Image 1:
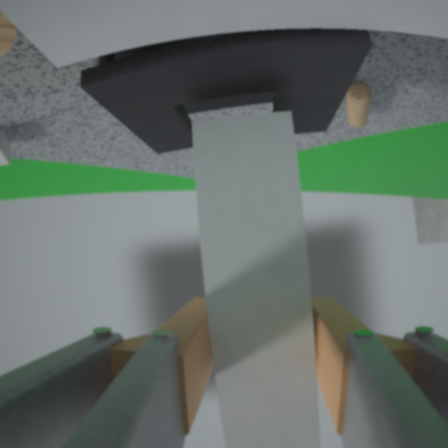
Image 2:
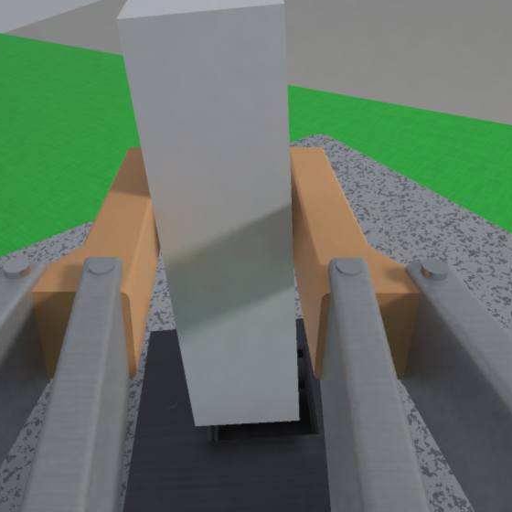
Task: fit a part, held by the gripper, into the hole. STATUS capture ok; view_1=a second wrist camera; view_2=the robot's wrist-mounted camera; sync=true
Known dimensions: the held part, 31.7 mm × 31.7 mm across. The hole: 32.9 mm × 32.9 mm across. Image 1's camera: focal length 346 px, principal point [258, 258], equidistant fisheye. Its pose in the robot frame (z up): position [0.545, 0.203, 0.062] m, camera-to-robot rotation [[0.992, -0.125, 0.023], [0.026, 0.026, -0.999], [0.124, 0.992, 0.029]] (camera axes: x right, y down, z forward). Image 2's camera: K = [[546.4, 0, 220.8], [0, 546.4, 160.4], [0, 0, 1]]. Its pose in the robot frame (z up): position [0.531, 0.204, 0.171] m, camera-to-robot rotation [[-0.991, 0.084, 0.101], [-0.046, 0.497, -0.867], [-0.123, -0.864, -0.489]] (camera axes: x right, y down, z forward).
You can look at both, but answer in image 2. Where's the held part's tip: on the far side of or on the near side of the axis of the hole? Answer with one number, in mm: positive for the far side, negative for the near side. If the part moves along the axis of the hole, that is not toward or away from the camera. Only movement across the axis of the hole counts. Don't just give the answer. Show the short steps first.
Image 2: tip at [245, 378], hole at [259, 389]
Image 1: tip at [244, 132], hole at [230, 116]
Let g be the gap along the axis, d the offset away from image 2's camera, and s the offset to the right in image 2
s ≈ -4.2 mm
In image 2 it looks 3.9 mm out along the axis: 0.61 g + 0.79 d + 0.01 s = 3.9
In image 1 it looks 6.3 mm out along the axis: 0.93 g + 0.38 d + 0.05 s = 6.3
Solving: g = 7.2 mm, d = -0.6 mm
So: -0.6
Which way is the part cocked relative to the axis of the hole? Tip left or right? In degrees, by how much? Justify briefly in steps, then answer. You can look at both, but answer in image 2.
Tip at [245, 378]
50 mm back along its center line: [232, 263]
If it were straight, that would be at [227, 261]
The difference has a component of 4.8 px right
At about 3.53 px/mm, that's 4.8 / 3.53 = 1.4 mm
Its rear end leans asin(1.4 / 50) = 2° that way, so its tip points left
So: left, 2°
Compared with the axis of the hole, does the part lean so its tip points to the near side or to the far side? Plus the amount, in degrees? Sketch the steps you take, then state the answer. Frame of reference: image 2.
Tip at [245, 378]
50 mm back along its center line: [232, 263]
If it were straight, that would be at [227, 261]
The difference has a component of 2.6 px to the near side
At about 2.3 px/mm, that's 2.6 / 2.3 = 1.1 mm
Its rear end leans asin(1.1 / 50) = 1° that way, so its tip points to the far side
So: far side, 1°
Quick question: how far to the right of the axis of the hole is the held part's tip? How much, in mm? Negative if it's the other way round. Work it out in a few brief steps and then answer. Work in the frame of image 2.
Tip at [245, 378], hole at [259, 389]
Gap along the axis ≈ 7.3 mm
Pushed straight in, it lands at [247, 393]
Its miss has a component of 12.6 px left
Scale that way ≈ 2.97 px/mm
Offset = 12.6 / 2.97 = 4.2 mm
So: -4.2
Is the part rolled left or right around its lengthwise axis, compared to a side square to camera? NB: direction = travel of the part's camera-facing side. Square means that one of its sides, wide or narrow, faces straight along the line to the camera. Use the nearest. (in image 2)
left
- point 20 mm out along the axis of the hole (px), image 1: [236, 167]
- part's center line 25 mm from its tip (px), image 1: [250, 199]
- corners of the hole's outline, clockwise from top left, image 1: [176, 106], [276, 92], [274, 126], [195, 137]
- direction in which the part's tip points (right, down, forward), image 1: [-0.09, -1.00, -0.01]
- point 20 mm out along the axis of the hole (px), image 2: [254, 348]
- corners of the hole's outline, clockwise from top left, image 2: [212, 354], [302, 347], [315, 431], [210, 439]
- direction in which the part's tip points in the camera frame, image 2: [0.09, 0.86, 0.51]
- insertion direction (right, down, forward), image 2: [0.12, 0.86, 0.49]
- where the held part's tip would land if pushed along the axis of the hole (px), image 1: [241, 114]
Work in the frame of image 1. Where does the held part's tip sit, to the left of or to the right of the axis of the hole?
right
